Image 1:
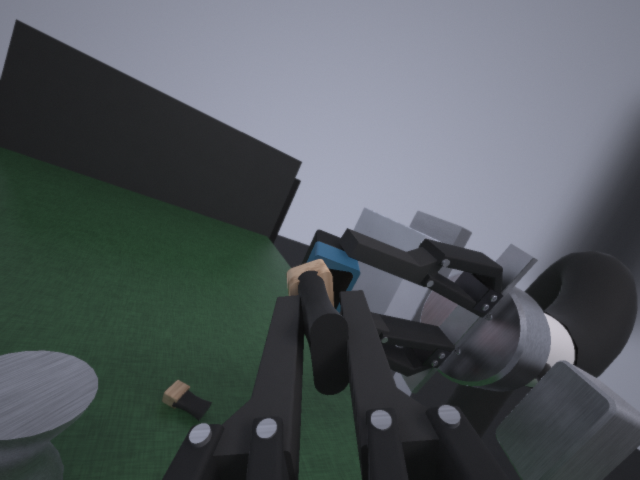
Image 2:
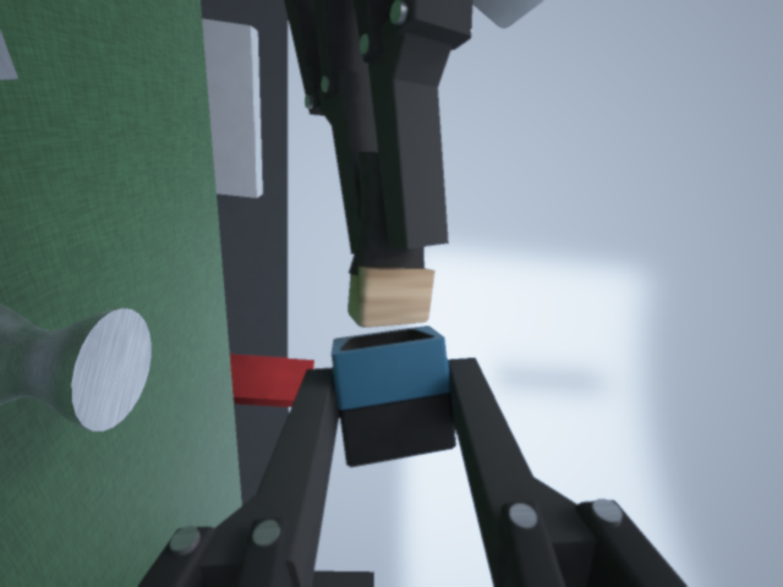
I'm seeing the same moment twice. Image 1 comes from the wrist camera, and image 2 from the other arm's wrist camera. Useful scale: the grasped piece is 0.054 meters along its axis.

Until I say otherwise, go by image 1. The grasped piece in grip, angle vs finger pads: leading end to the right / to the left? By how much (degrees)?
10 degrees left
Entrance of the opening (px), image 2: [385, 338]
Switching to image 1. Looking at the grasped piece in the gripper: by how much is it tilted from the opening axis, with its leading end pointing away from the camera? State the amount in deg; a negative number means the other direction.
9
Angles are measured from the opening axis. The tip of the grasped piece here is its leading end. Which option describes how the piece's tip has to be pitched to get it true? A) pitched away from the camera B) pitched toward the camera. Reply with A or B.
B
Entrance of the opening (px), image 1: [324, 291]
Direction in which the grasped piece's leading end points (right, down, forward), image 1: [-0.19, -0.25, 0.95]
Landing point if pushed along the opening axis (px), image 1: [307, 282]
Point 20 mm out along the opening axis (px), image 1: [325, 315]
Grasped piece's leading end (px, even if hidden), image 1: [306, 287]
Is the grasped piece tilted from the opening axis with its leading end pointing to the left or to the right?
Left
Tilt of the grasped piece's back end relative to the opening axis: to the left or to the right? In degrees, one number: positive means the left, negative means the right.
-11
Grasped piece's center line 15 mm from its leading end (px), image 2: [388, 276]
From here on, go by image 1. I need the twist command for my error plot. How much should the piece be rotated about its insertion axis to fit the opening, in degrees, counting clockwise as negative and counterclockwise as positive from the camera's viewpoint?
-26°
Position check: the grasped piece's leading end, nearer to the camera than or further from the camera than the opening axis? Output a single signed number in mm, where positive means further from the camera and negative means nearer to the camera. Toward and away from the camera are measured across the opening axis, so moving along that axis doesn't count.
-4.7
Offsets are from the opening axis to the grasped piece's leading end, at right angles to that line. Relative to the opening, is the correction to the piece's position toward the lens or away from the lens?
Away from the lens
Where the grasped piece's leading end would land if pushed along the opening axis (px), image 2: [385, 332]
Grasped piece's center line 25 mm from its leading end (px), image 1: [315, 312]
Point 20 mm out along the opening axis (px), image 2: [377, 277]
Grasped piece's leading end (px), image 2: [384, 318]
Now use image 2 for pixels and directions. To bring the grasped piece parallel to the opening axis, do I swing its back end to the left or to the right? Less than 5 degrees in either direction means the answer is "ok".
Left
